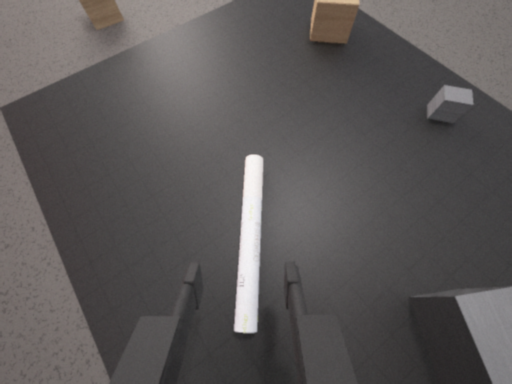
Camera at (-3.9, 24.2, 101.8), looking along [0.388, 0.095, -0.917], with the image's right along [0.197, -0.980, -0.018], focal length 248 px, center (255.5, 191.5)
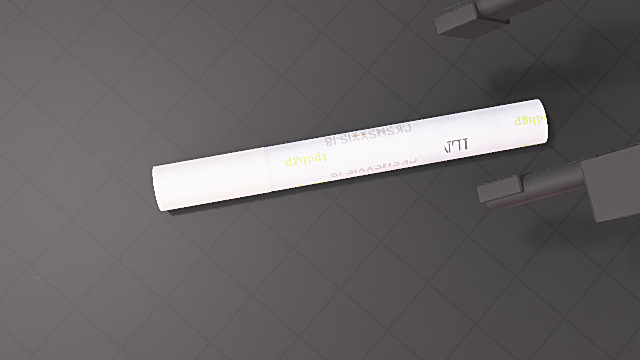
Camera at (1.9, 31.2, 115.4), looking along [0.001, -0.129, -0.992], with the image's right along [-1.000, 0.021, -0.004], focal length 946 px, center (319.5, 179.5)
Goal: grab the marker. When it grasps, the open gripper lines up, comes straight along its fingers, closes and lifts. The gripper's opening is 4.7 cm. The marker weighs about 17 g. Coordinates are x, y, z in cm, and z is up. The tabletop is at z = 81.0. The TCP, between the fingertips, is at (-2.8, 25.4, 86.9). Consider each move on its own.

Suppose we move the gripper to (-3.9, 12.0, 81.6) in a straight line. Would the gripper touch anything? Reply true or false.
true

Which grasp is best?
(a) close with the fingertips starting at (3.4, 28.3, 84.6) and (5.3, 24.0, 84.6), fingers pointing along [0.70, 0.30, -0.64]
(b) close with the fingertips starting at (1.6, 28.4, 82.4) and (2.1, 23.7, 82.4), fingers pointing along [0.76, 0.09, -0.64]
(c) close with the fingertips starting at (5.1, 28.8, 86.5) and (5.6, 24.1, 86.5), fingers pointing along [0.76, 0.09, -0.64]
(b)

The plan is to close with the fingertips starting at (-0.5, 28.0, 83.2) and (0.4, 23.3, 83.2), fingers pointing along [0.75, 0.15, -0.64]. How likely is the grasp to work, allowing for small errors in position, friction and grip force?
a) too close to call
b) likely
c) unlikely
a

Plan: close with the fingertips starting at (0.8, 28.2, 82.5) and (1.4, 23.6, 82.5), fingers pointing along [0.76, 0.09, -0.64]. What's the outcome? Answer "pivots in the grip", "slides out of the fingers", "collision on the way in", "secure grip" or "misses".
secure grip

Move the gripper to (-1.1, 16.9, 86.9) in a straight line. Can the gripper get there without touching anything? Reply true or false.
true

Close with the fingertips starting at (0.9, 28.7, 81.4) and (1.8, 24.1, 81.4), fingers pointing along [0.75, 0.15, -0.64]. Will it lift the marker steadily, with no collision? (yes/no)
no
